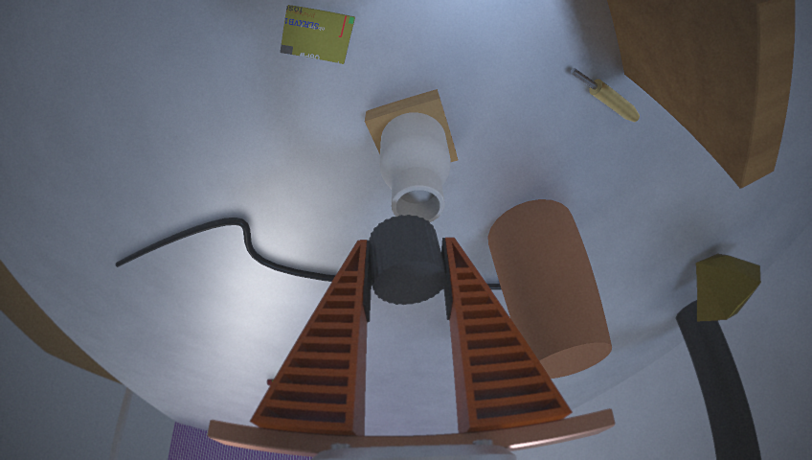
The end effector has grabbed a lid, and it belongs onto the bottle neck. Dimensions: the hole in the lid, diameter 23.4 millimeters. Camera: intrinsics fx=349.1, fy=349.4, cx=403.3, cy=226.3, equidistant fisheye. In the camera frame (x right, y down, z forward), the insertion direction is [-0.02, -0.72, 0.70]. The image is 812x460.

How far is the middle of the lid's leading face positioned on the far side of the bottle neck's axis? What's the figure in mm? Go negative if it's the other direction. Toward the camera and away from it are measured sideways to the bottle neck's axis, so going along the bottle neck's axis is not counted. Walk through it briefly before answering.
Leading end at [402, 239], bottle neck at [418, 206]
Gap along the axis ≈ 9.8 mm
Pushed straight on, it lands at [402, 222]
Its miss has a component of 14.4 px further from the camera
Scale that way ≈ 1.76 px/mm
Offset = 14.4 / 1.76 = 8.2 mm
So: 8.2

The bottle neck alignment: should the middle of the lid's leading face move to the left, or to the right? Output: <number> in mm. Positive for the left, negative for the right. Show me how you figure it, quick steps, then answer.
Leading end at [402, 239], bottle neck at [418, 206]
Gap along the axis ≈ 9.8 mm
Pushed straight on, it lands at [402, 222]
Its miss has a component of 16.3 px to the left
Scale that way ≈ 2.45 px/mm
Offset = 16.3 / 2.45 = 6.7 mm
So: -6.7

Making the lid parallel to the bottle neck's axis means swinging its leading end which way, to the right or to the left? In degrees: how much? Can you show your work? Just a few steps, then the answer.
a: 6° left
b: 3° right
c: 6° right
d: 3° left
Leading end at [402, 239]
20 mm back along its center line: [409, 279]
If it were straight, that would be at [403, 280]
The difference has a component of 5.9 px to the right
At about 2.77 px/mm, that's 5.9 / 2.77 = 2.1 mm
Its rear end leans asin(2.1 / 20) = 6° that way, so its leading end points to the left
So: c
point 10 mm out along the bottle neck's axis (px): [419, 224]
